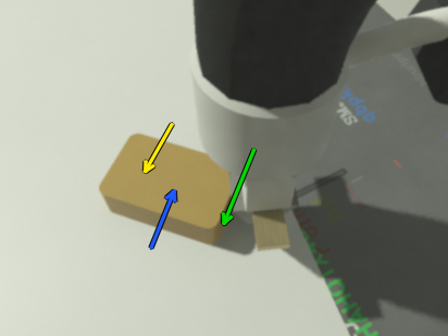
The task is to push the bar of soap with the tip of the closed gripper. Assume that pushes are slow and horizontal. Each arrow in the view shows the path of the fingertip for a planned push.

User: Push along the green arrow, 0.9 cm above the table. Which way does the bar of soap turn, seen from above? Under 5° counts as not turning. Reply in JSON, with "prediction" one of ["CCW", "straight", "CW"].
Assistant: {"prediction": "CW"}
